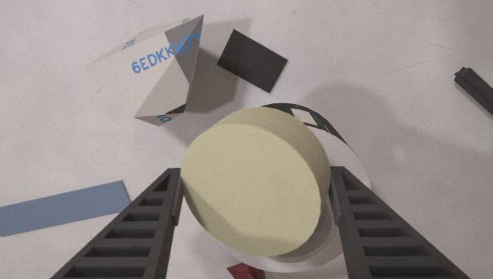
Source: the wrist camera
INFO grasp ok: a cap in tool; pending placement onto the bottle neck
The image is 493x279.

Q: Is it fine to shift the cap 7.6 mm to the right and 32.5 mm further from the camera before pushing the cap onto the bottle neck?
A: No. Swing the cap's rear end 21.2 degrees to the right, pivoting on its leading end. Then make that move, and push it straight on.
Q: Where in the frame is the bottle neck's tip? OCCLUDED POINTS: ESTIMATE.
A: (290, 224)
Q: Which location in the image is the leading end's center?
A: (264, 170)
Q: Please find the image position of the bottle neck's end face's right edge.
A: (338, 217)
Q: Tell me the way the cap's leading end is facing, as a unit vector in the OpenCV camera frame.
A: [0.37, -0.43, 0.82]
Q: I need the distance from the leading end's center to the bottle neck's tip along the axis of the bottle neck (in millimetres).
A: 10.9
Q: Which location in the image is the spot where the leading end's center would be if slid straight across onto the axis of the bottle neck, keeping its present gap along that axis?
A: (293, 238)
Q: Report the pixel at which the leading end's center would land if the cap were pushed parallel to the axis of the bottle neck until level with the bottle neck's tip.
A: (263, 160)
